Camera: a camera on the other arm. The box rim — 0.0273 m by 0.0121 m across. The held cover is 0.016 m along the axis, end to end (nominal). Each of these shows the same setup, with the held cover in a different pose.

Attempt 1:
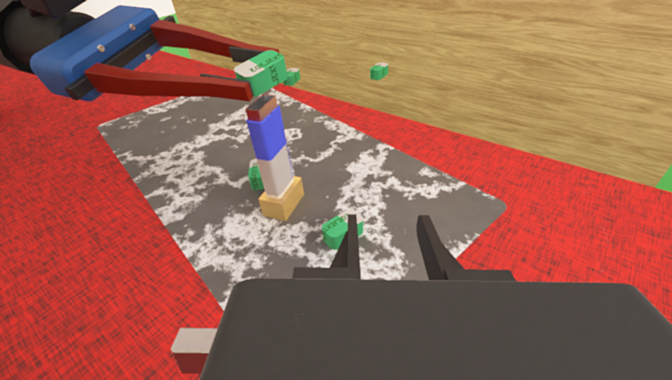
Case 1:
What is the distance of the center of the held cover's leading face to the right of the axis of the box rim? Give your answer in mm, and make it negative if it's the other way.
5.6

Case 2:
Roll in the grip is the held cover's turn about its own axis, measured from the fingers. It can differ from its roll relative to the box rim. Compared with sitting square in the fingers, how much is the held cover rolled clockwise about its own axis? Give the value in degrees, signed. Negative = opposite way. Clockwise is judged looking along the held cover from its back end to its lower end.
24

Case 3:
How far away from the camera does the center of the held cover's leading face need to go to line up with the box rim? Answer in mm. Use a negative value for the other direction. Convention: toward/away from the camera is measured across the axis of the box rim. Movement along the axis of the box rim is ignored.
2.6

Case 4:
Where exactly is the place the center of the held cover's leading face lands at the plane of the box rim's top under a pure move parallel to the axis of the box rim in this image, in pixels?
(268, 102)

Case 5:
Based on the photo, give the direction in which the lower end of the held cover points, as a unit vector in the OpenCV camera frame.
[0.06, 0.63, 0.78]

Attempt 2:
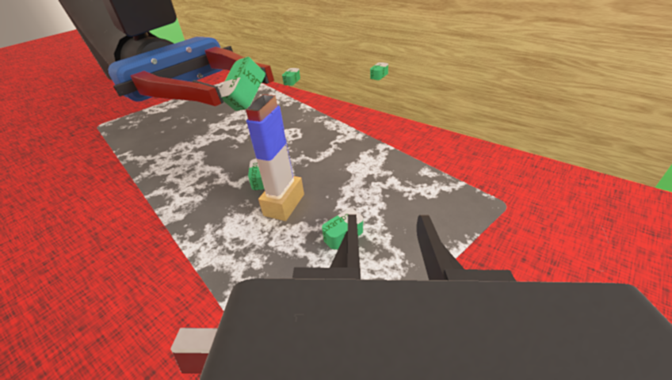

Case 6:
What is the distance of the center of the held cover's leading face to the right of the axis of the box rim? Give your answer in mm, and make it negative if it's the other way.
-5.9

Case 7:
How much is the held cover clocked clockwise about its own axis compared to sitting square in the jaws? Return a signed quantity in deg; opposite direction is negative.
-16

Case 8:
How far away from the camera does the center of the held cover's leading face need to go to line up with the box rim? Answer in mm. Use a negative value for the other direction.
2.4

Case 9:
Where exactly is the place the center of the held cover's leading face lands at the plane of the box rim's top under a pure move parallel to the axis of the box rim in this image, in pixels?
(253, 104)

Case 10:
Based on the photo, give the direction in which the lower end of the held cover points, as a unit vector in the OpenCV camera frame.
[0.54, 0.44, 0.72]

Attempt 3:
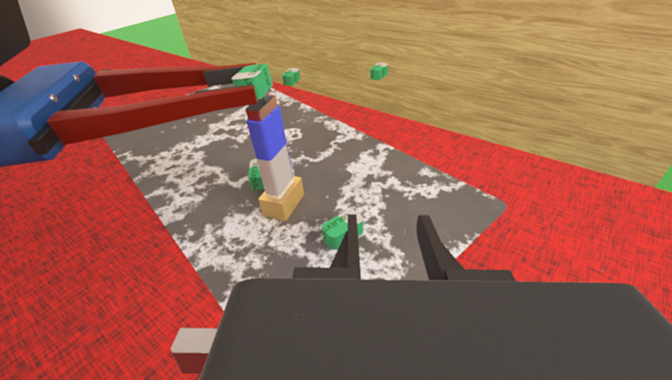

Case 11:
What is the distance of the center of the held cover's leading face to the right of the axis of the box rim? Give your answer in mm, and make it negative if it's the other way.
-1.6

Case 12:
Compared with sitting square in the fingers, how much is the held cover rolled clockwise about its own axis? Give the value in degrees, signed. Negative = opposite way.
15

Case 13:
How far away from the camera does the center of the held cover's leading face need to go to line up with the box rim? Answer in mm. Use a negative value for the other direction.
-2.0

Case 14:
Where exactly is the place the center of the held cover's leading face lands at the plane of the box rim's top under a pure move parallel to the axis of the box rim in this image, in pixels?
(258, 101)

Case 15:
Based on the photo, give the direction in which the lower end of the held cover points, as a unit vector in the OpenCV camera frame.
[0.14, 0.80, 0.58]

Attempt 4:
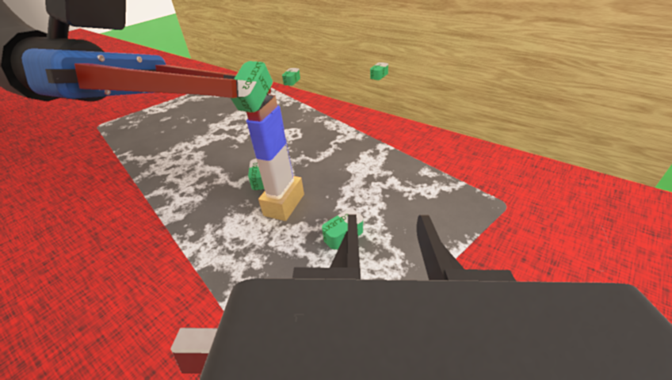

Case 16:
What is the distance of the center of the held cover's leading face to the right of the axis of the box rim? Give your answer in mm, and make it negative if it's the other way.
-2.8

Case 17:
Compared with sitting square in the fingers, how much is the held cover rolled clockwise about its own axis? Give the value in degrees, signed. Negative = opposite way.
0

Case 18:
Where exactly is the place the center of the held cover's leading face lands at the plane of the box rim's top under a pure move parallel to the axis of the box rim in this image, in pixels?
(257, 102)

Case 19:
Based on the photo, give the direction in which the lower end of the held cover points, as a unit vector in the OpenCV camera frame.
[0.19, 0.48, 0.86]

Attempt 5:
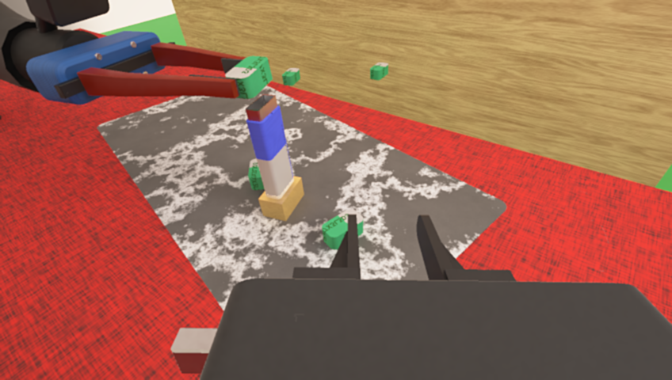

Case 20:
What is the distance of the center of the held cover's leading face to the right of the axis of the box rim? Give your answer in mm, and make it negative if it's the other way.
-3.0

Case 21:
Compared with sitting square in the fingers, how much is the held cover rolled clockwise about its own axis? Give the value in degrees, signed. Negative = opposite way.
0

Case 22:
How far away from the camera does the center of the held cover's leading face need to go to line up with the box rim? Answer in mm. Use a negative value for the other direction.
-2.4

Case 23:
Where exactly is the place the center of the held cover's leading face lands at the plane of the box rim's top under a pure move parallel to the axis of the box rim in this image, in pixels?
(256, 101)

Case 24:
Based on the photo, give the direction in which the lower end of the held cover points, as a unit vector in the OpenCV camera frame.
[0.10, 0.70, 0.70]
